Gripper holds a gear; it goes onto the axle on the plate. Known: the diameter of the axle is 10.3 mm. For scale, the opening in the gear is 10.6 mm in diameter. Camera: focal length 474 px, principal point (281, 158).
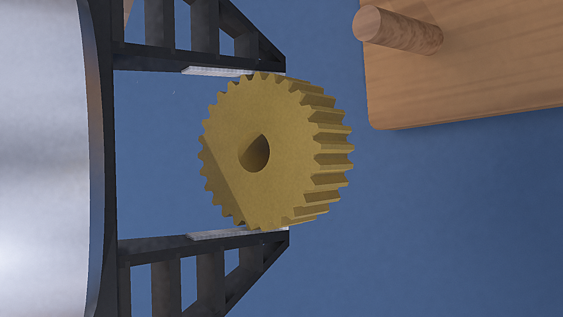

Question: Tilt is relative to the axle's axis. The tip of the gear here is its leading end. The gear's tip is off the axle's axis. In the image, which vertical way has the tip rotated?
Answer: Down

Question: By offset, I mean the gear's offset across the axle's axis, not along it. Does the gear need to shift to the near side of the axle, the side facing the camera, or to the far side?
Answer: near

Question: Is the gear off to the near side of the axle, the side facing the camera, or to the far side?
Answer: far

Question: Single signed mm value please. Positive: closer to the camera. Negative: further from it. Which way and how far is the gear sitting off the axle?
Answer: -4.5

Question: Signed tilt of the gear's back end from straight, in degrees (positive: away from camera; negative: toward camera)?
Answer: -11°

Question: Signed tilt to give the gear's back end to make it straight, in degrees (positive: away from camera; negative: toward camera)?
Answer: +11°

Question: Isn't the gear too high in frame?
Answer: No

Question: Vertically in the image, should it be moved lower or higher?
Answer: Higher
